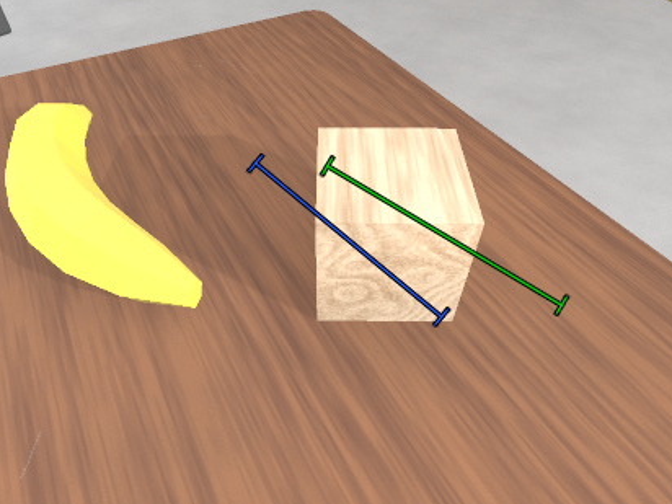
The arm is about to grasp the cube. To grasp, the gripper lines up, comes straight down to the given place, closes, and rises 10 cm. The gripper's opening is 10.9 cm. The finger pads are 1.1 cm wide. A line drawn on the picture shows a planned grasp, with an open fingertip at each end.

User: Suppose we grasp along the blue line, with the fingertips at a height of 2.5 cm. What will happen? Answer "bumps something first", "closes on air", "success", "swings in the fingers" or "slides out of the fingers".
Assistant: slides out of the fingers
